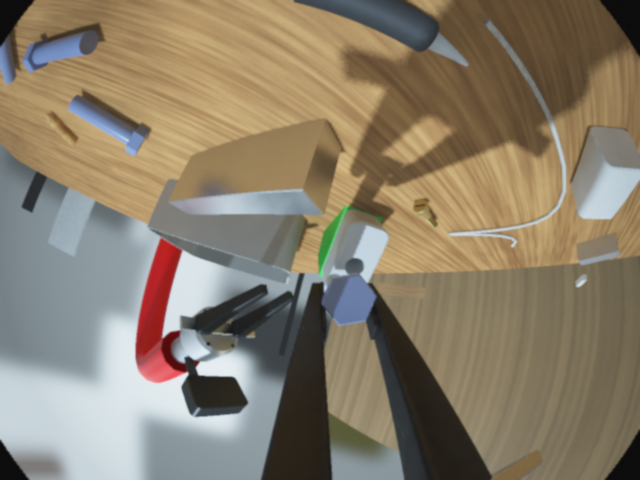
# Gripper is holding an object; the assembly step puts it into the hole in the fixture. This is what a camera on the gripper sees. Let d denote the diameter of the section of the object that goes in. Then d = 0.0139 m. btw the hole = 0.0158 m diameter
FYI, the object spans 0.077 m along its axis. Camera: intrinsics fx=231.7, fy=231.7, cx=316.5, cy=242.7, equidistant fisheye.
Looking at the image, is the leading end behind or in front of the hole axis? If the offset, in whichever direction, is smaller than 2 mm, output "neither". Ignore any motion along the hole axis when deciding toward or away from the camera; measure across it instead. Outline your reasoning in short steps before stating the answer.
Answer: Leading end at [334, 282], hole at [354, 267]
Gap along the axis ≈ 9.4 mm
Pushed straight in, it lands at [333, 276]
Its miss has a component of 4.0 px away from the viewer
Scale that way ≈ 1.09 px/mm
Offset = 4.0 / 1.09 = 3.7 mm
Answer: behind

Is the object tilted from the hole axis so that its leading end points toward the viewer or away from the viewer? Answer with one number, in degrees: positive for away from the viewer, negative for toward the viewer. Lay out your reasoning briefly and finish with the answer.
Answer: If it were straight, the object would be seen about 34° from end-on
It's seen about 7° from end-on
Its tail end leans 34 - 7 = 27° toward the viewer, so its leading end points away from the viewer
Answer: 27
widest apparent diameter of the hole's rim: 20 px
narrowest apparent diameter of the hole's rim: 17 px
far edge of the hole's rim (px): [356, 275]
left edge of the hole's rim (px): [344, 269]
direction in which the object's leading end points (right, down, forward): [-0.01, 0.07, 1.00]
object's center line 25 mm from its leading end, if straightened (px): [338, 303]
